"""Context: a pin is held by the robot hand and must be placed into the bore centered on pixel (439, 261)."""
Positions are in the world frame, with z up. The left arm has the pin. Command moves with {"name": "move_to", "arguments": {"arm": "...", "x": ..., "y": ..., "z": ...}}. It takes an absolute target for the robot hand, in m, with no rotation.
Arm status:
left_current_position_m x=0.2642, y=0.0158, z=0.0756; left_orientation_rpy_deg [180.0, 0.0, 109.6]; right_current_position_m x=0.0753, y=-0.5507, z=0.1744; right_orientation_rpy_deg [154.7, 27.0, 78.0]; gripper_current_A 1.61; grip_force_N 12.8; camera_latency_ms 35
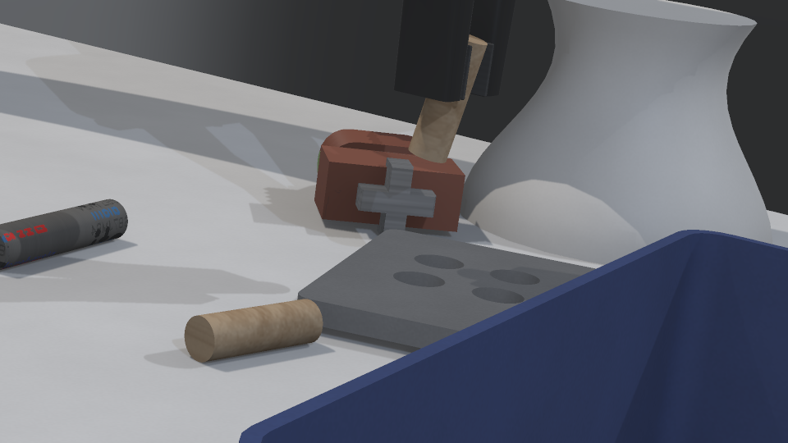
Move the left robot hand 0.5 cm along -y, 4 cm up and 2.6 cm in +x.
{"name": "move_to", "arguments": {"arm": "left", "x": 0.2902, "y": 0.0108, "z": 0.1156}}
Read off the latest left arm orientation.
[180.0, 0.0, 109.6]
